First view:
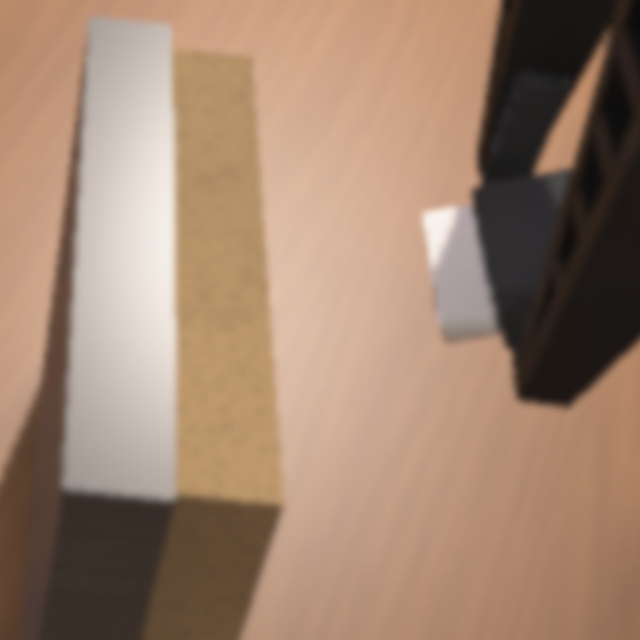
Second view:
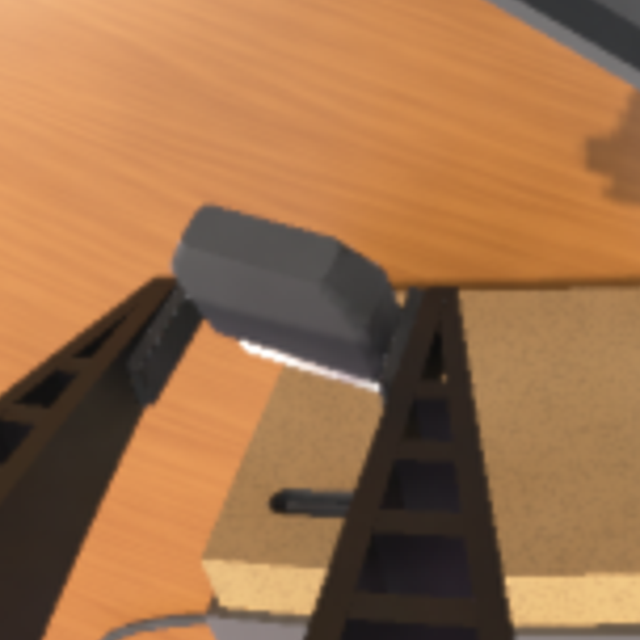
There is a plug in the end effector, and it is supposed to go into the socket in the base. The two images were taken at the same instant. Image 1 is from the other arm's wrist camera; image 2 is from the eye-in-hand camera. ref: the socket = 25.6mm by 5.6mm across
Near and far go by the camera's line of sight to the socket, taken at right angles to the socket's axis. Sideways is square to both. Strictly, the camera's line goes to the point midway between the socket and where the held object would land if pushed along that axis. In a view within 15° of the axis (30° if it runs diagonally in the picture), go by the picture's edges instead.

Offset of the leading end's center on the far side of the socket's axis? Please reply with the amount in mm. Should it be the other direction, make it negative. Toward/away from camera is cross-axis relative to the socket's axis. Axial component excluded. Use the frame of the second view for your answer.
3.3
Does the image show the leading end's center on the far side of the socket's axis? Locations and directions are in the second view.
Yes
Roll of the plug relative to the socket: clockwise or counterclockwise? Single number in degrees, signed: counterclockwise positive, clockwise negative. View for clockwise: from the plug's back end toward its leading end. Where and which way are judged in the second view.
-16
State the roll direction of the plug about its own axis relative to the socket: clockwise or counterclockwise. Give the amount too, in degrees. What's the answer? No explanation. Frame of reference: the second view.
16° clockwise
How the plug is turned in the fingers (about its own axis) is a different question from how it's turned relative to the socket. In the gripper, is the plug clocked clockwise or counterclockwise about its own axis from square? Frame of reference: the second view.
Clockwise
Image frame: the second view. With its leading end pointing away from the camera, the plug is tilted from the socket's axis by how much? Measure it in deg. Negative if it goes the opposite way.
23
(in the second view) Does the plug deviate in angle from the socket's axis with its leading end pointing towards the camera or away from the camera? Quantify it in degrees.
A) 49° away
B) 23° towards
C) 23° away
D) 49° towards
C
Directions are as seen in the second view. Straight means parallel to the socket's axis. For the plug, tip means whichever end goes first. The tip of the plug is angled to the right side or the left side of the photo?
It is angled to the right side.
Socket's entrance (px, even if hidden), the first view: [242, 237]
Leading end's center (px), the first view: [433, 276]
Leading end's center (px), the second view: [322, 355]
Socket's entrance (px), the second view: [351, 504]
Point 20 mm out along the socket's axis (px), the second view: [323, 398]
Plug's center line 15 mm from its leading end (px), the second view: [288, 297]
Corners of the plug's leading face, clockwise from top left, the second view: [253, 315], [414, 363], [399, 398], [236, 347]
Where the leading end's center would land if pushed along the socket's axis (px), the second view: [356, 488]
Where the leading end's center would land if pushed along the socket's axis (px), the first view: [237, 255]
